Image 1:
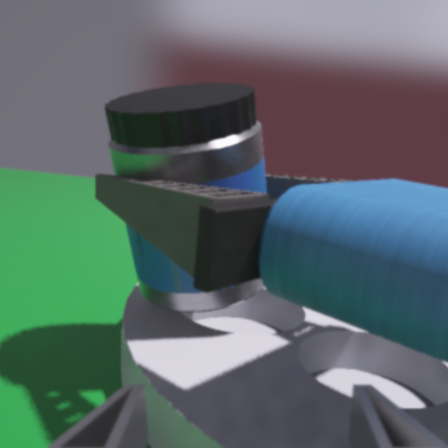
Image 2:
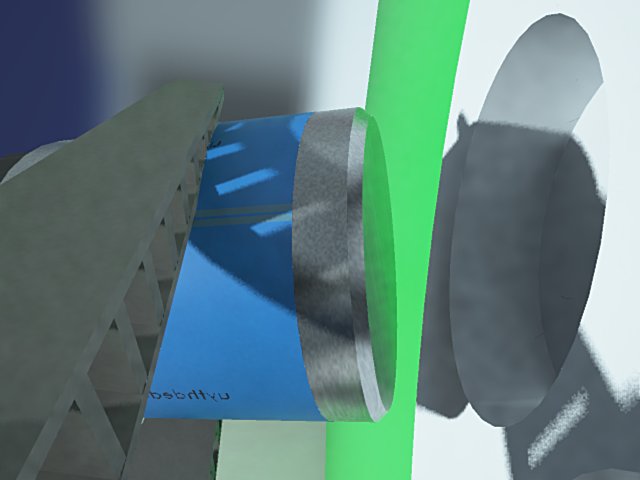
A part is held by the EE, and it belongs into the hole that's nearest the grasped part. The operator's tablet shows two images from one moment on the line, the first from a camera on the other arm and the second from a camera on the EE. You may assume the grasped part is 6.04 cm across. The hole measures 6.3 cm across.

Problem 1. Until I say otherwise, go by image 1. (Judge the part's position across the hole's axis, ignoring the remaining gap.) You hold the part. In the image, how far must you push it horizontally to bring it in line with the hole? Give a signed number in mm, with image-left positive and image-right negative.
-17.7 mm

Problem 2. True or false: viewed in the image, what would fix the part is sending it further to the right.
True

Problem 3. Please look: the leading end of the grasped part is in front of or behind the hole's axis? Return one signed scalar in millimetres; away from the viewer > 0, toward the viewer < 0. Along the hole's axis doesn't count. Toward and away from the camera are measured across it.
-10.4

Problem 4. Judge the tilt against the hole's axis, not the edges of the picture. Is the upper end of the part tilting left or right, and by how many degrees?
Left, 11 degrees

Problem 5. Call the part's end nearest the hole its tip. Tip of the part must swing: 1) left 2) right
1

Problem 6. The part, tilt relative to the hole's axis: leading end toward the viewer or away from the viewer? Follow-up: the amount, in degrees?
away, 11 deg
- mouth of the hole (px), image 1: [241, 306]
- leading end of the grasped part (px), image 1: [206, 278]
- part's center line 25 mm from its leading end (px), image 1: [199, 228]
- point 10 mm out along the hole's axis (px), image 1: [243, 286]
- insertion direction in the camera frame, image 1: [-0.11, 0.95, 0.29]
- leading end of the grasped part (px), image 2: [383, 261]
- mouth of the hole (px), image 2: [501, 223]
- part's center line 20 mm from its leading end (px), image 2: [287, 266]
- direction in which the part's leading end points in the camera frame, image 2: [0.97, -0.06, -0.22]
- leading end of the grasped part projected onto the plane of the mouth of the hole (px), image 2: [464, 271]
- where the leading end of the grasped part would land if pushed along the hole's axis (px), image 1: [203, 310]

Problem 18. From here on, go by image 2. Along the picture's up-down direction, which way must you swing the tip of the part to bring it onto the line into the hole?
Downward

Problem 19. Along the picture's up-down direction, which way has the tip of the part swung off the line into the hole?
Upward
